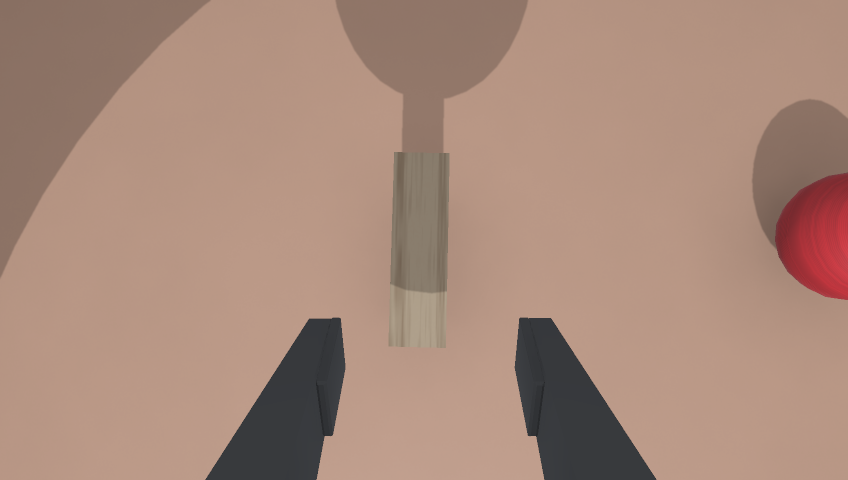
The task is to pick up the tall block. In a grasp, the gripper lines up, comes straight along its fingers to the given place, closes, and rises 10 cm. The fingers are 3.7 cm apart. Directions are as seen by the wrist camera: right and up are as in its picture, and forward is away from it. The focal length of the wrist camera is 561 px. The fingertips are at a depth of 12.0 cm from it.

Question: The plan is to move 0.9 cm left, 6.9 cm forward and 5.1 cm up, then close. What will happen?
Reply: It's held firmly, and lifts cleanly.
